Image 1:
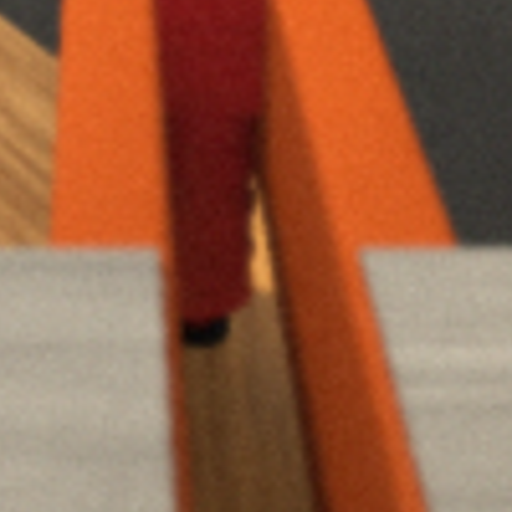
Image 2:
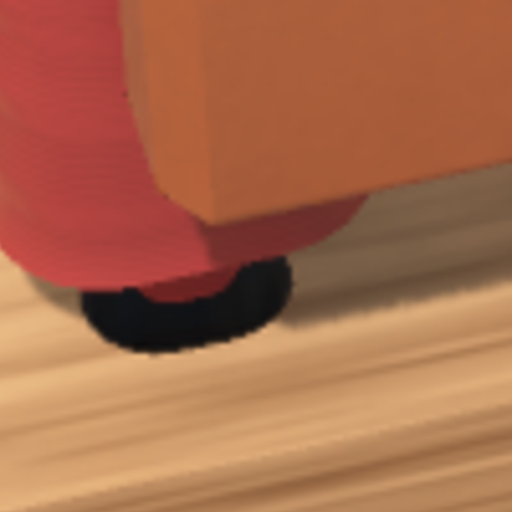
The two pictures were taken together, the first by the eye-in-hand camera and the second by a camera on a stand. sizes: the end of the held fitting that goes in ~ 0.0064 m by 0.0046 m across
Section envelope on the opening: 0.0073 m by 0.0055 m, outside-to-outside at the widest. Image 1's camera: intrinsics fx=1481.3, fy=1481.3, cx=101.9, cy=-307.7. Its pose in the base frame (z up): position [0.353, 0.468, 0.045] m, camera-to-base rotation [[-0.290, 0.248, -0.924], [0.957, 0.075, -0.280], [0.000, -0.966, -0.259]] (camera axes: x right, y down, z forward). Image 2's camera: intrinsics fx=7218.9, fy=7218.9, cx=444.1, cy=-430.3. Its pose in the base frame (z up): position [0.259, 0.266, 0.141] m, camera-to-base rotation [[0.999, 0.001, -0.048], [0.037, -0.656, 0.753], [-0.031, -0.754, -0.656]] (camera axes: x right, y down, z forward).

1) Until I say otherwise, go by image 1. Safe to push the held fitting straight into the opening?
Yes. It's lined up and straight, so guide it straight in.
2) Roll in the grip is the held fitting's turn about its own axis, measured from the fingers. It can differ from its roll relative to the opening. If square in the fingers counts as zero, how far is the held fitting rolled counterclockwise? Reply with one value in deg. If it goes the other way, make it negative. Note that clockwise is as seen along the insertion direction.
0
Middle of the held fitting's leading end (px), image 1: [198, 313]
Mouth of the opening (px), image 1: [198, 320]
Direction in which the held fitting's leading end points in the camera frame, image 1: [0.00, 0.97, 0.26]
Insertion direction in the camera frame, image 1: [0.00, 0.97, 0.26]
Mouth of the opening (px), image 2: [186, 288]
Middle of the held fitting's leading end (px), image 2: [185, 273]
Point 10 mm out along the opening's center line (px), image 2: [170, 90]
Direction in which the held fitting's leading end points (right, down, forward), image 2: [0.03, 0.75, 0.66]
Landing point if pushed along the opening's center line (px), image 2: [186, 288]
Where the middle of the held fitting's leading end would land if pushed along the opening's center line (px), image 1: [198, 320]
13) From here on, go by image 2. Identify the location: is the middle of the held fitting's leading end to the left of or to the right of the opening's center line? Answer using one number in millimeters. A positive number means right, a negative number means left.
0.0
